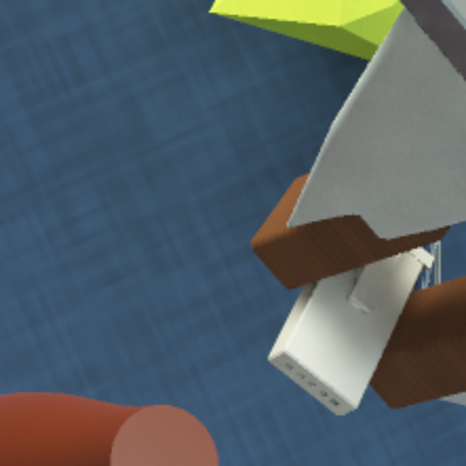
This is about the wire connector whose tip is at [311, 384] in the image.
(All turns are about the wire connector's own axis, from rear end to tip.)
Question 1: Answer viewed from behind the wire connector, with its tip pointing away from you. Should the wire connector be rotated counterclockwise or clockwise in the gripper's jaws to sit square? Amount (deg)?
Counterclockwise, 8.3°
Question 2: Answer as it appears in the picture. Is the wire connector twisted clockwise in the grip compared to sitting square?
No
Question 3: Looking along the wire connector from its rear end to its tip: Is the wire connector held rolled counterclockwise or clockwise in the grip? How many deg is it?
Clockwise, 8.3°
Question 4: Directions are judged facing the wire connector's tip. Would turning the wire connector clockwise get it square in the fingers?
Yes
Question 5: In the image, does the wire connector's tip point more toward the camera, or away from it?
Toward
